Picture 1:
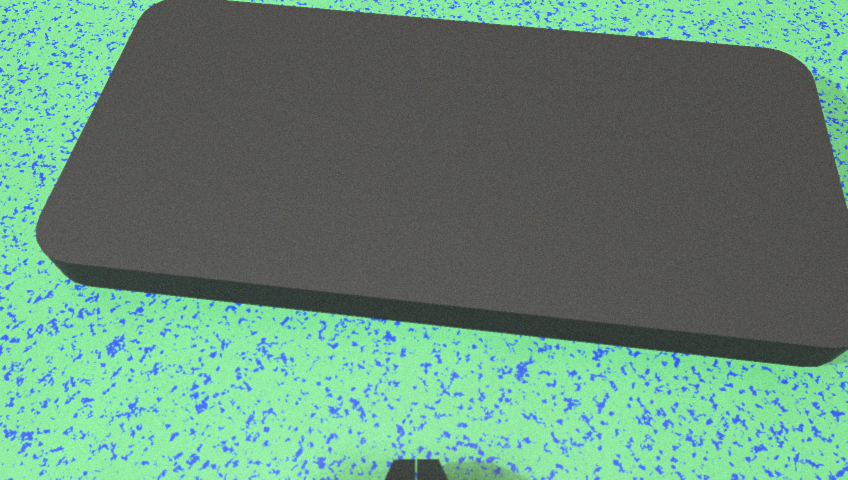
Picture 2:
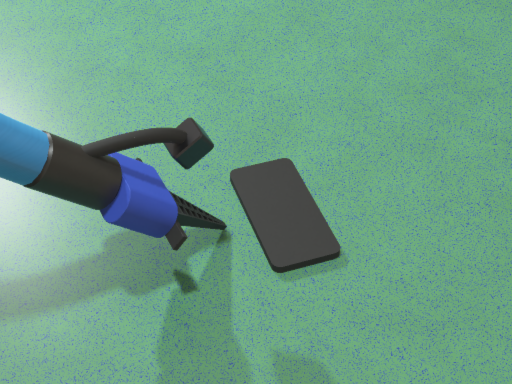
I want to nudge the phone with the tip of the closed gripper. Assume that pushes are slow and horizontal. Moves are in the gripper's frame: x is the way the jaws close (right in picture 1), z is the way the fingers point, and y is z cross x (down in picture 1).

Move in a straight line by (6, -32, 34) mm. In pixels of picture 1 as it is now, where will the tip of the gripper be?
(447, 224)

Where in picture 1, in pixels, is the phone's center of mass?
(454, 157)

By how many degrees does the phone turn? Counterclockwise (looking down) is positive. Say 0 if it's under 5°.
0
